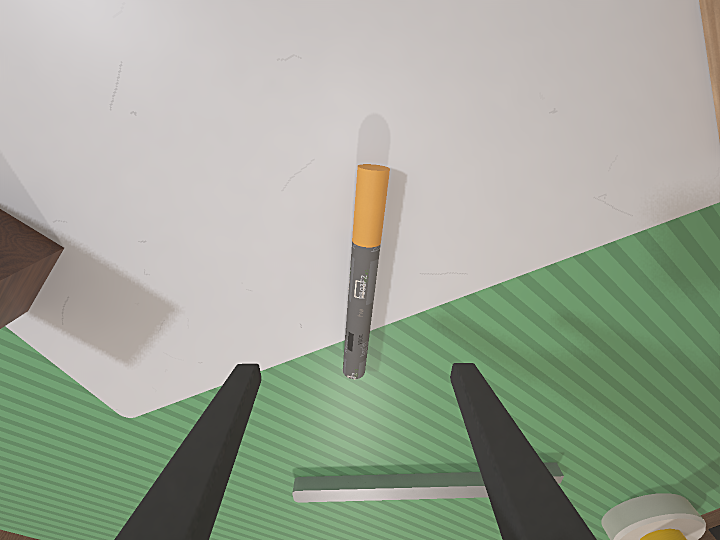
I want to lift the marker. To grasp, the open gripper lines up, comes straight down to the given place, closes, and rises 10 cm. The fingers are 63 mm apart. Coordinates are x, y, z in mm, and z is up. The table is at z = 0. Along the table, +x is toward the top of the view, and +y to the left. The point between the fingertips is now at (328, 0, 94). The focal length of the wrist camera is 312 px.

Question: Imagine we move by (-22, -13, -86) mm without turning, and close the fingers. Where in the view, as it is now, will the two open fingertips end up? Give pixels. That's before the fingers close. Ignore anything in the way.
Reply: (325, 288) and (429, 288)

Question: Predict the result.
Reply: It's held firmly, and lifts cleanly.
